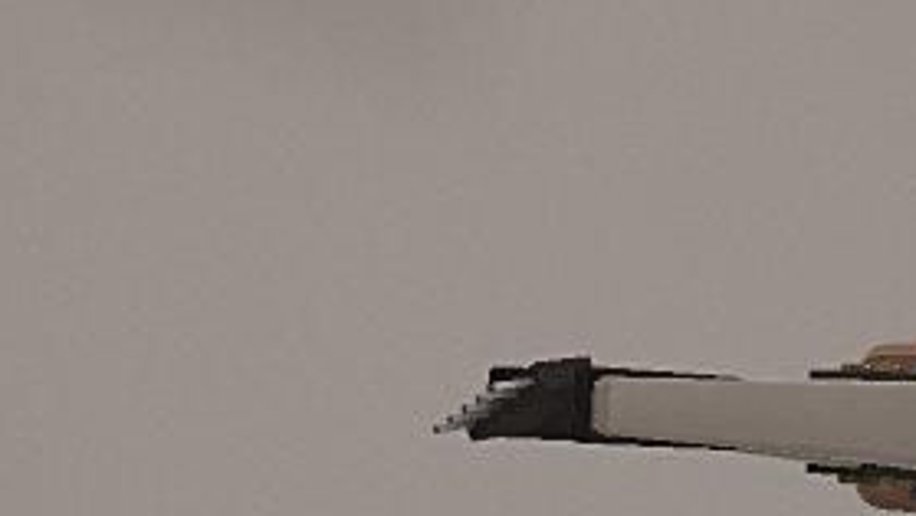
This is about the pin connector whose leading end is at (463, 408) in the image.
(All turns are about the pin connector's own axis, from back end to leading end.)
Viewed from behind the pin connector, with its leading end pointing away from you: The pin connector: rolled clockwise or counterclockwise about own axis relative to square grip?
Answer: Clockwise
